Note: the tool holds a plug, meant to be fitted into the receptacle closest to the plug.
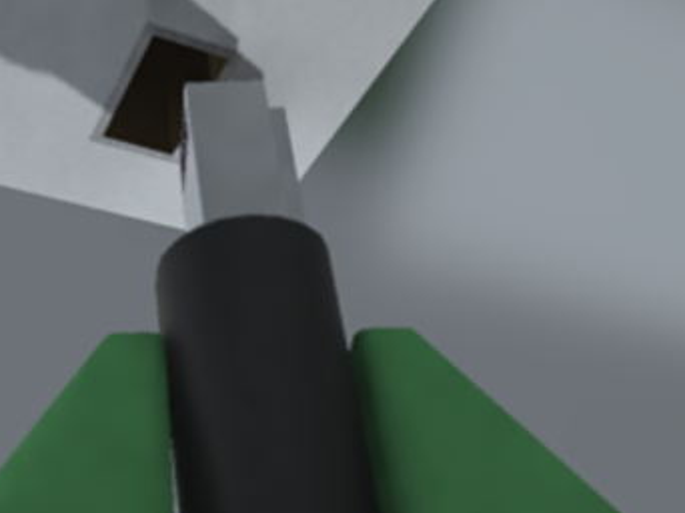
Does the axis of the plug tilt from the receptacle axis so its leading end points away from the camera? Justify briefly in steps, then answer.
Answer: If it were straight, the plug would be seen about 44° from end-on
It's seen about 49° from end-on
Its back end leans 49 - 44 = 5° away from the camera, so its leading end points toward the camera
Answer: No
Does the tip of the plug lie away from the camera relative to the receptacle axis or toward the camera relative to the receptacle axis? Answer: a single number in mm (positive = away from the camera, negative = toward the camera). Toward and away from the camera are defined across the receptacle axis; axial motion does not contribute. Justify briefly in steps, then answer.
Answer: Leading end at (218, 127), receptacle at (163, 98)
Gap along the axis ≈ 2.0 mm
Pushed straight in, it lands at (216, 111)
Its miss has a component of 18.9 px away from the camera
Scale that way ≈ 8.66 px/mm
Offset = 18.9 / 8.66 = 2.2 mm
Answer: 2.2
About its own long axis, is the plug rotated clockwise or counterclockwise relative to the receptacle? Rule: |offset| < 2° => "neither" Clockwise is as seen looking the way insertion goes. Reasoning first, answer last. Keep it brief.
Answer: Across its leading end, its midline runs from (169, 129) to (268, 125)
Matched to the receptacle, that would run from (173, 116) to (262, 138)
So it's rolled about 22° counterclockwise
Answer: Counterclockwise
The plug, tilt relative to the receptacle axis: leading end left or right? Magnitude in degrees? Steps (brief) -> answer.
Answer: Leading end at (218, 127)
30 mm back along its center line: (264, 437)
If it were straight, that would be at (255, 422)
The difference has a component of 8.5 px right
At about 13.53 px/mm, that's 8.5 / 13.53 = 0.6 mm
Its back end leans asin(0.6 / 30) = 1° that way, so its leading end points left
Answer: Left, 1°
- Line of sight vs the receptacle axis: 42°
